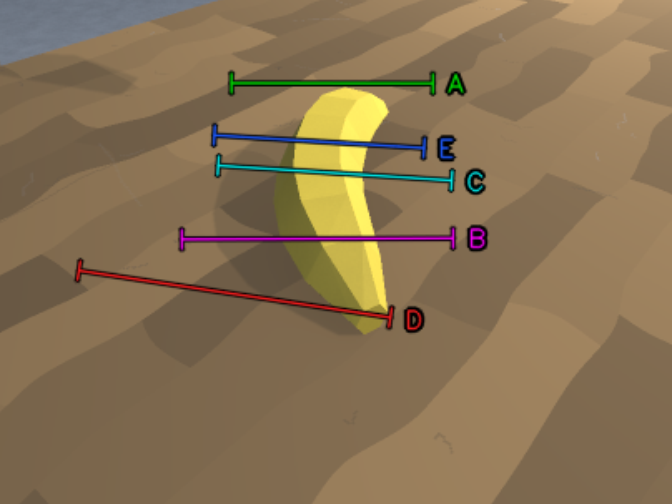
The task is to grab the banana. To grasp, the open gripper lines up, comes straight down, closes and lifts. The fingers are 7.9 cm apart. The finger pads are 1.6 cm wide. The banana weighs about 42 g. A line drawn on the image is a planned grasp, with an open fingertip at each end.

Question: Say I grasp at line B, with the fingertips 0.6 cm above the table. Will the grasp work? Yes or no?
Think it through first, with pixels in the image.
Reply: Open fingertips: [181, 239] and [453, 238]
Way in: clear.
The fingers overlap it by 1.7 cm from their tips.
Width at the pads: 2.9 cm
Once gripped, the pads press on it head-on.
Weight: about 42 g
Center of mass: [332, 172], 2.9 cm horizontally from the middle of where it's gripped
The pads can hold that.
Answer: Yes
